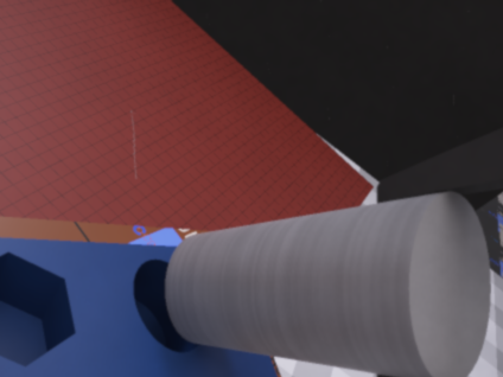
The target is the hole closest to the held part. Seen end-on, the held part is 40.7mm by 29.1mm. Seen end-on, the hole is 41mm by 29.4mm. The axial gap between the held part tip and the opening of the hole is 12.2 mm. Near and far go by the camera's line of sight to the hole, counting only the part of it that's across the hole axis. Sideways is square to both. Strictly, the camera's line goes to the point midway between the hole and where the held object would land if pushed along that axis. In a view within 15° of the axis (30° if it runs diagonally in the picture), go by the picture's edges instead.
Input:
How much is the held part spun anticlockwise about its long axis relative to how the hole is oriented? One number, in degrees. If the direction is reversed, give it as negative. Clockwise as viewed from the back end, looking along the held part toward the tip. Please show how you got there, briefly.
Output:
Across its tip, its midline runs from [198, 234] to [198, 342]
Matched to the hole, that would run from [198, 234] to [198, 342]
So it's rolled about 0°
=> 0
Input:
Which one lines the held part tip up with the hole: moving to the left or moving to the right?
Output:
left
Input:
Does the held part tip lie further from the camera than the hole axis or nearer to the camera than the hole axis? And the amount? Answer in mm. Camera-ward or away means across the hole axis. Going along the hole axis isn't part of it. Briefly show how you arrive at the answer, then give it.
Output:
Tip at [198, 288], hole at [169, 303]
Gap along the axis ≈ 12.2 mm
Pushed straight in, it lands at [183, 304]
Its miss has a component of 9.1 px further from the camera
Scale that way ≈ 1.92 px/mm
Offset = 9.1 / 1.92 = 4.7 mm
=> further, 4.7 mm
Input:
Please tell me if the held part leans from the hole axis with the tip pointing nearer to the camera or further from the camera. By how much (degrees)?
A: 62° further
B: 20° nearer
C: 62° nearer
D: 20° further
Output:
D
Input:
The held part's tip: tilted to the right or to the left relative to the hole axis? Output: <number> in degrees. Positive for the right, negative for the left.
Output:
-24
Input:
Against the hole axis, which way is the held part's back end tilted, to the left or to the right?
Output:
right
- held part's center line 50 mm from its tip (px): [299, 288]
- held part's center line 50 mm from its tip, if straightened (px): [282, 203]
